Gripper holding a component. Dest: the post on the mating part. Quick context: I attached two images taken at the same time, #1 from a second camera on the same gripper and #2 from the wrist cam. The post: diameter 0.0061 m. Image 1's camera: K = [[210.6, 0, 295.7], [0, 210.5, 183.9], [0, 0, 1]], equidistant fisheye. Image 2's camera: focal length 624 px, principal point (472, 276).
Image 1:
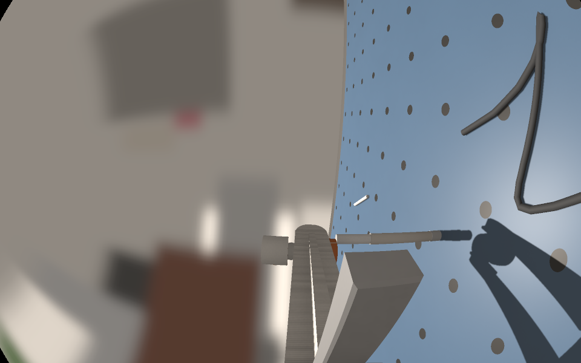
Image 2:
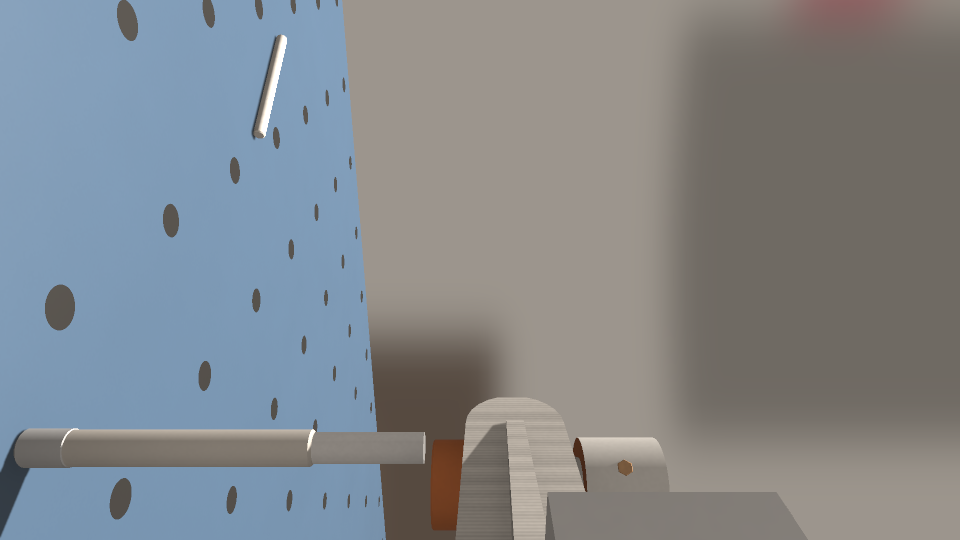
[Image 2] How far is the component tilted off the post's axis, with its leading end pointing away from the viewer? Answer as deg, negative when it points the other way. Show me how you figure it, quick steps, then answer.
Leading end at (433, 484)
30 mm back along its center line: (600, 483)
If it were straight, that would be at (600, 484)
The difference has a component of 0.0 px away from the viewer
At about 1.11 px/mm, that's 0.0 / 1.11 = 0.0 mm
Its tail end leans asin(0.0 / 30) = 0° that way
=> 0
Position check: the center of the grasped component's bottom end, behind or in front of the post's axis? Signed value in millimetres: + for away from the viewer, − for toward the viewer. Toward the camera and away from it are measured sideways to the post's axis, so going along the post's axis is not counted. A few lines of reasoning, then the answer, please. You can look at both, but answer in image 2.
Image 2: leading end at (433, 484), post at (424, 447)
Image 1: leading end at (334, 252), post at (336, 239)
Let g be the gap along the axis, d the offset away from image 2's camera, and s the offset downward in image 2
s ≈ 6.5 mm
In image 2 it looks 1.7 mm out along the axis: 1.0 g + 0.07 d = 1.7
In image 1 it looks 7.4 mm across the axis (down is positive): -0.96 d - 0.28 s = 7.4
Solving: g = 2.4 mm, d = -9.6 mm
=> -9.6
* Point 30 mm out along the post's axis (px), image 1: (286, 237)
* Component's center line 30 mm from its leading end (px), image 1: (280, 250)
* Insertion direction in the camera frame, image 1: [1.00, 0.05, 0.02]
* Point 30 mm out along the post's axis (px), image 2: (576, 447)
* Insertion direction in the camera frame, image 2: [-1.00, 0.00, 0.00]
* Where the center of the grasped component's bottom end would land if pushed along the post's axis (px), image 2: (419, 484)
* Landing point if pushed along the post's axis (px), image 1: (339, 252)
